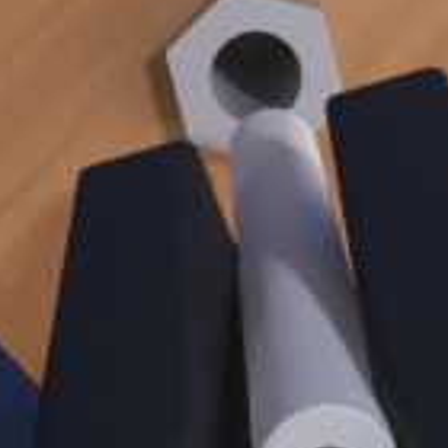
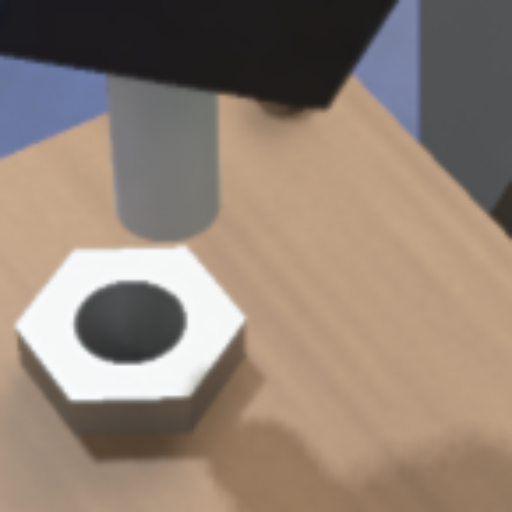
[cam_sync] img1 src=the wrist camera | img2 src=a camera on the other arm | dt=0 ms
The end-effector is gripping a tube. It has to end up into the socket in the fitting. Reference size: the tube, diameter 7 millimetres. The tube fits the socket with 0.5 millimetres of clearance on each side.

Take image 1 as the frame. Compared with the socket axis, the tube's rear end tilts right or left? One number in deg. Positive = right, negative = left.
0
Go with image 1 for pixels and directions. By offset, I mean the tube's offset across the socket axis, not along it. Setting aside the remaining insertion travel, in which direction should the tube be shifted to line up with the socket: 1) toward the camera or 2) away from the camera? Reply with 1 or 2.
1
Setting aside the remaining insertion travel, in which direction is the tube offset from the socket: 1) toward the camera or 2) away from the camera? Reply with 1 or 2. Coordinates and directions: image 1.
2
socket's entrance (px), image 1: [256, 77]
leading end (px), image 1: [272, 153]
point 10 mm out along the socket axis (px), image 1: [261, 110]
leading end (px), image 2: [167, 204]
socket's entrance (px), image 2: [130, 321]
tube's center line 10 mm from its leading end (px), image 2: [162, 94]
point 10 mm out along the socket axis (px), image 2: [123, 223]
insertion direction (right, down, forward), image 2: [0.05, 0.64, 0.76]
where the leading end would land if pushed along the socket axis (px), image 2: [173, 320]
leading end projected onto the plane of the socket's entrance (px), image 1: [265, 111]
